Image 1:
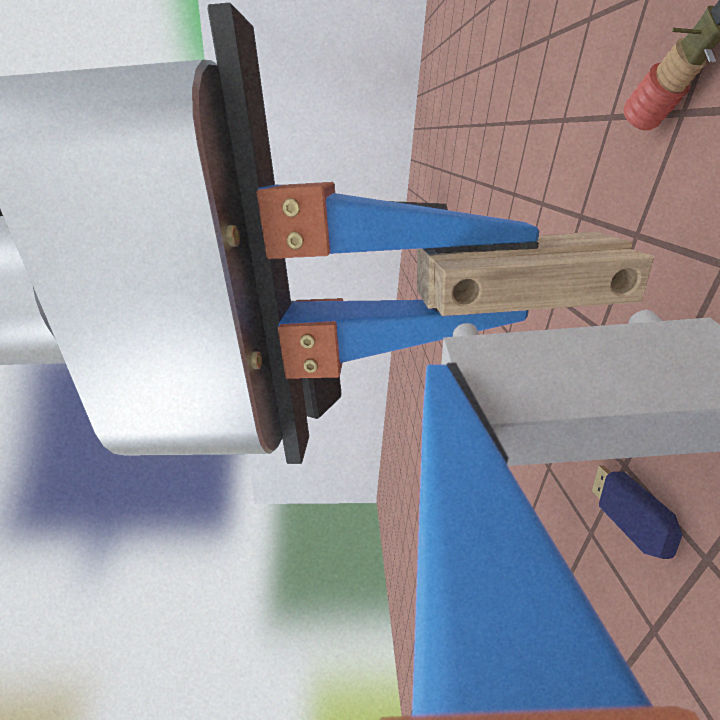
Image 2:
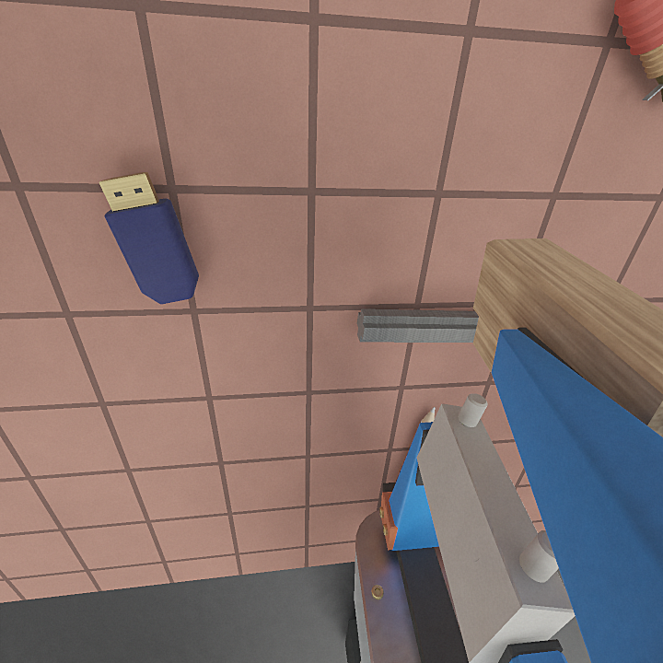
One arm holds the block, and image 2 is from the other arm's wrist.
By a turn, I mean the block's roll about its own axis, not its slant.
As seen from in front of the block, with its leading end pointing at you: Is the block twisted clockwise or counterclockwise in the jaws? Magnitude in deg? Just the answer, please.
clockwise, 4°
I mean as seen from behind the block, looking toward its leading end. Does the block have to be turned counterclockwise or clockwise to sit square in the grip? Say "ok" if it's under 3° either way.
clockwise
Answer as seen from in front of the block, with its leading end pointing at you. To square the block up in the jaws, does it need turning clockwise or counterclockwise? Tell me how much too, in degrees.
counterclockwise, 4°
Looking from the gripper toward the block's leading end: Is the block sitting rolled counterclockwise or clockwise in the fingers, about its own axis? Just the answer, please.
counterclockwise
